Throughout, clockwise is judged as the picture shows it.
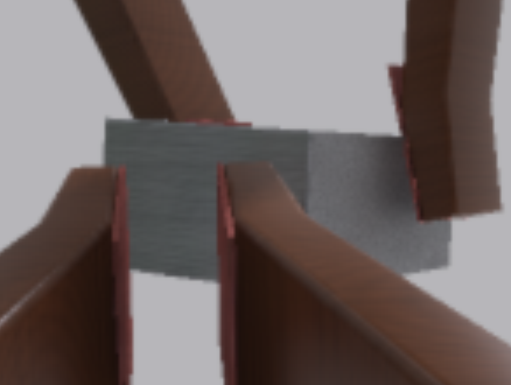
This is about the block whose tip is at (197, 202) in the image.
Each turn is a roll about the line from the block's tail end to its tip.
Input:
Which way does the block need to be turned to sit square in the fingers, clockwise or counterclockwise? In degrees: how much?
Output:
counterclockwise, 16 degrees

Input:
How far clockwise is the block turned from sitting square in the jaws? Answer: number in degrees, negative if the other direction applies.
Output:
16
